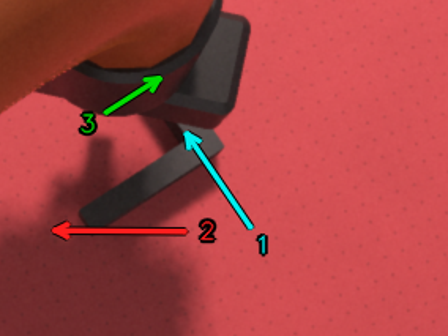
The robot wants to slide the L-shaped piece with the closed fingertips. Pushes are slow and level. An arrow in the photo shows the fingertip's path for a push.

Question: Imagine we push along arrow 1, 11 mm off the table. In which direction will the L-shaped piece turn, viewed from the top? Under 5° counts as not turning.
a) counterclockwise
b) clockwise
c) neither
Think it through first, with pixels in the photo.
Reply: The push goes from [250, 227] to [187, 134].
In the photo, it goes mostly up.
The center of mass is at [158, 152].
The push's line passes right of the center of mass.
Pushing up, right of the center of mass, turns it counterclockwise.
Answer: a
